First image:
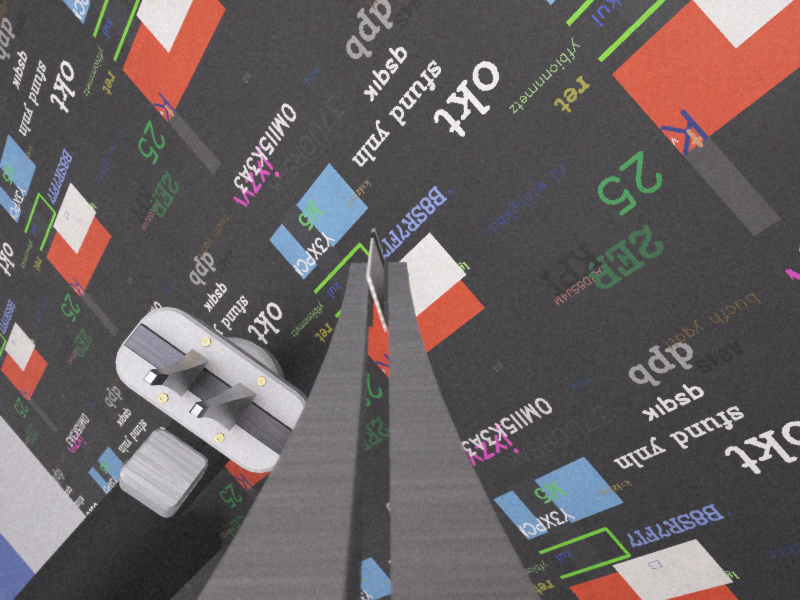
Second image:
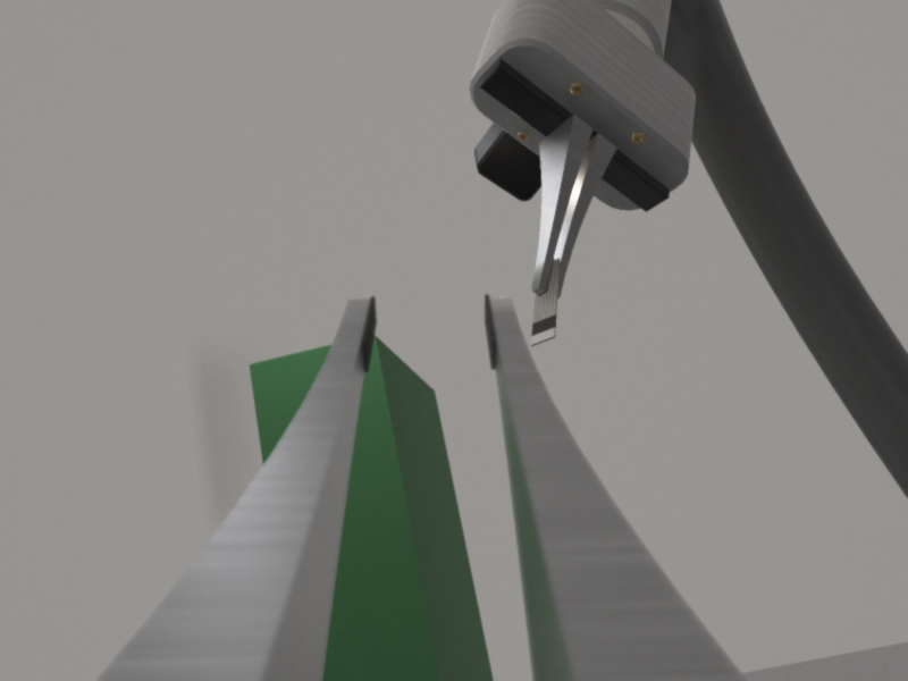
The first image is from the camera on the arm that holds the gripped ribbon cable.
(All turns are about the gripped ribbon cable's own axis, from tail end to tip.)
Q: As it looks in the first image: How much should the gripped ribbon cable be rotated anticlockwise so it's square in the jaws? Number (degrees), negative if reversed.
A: -16
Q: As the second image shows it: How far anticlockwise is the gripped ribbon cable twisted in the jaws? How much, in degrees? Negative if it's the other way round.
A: -16
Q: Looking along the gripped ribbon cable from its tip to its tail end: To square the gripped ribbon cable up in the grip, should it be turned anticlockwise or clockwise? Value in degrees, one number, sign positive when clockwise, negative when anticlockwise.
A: -16
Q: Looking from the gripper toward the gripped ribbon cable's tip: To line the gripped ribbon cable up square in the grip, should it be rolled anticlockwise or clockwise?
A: Clockwise
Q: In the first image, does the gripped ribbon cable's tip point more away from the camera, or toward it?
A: Away
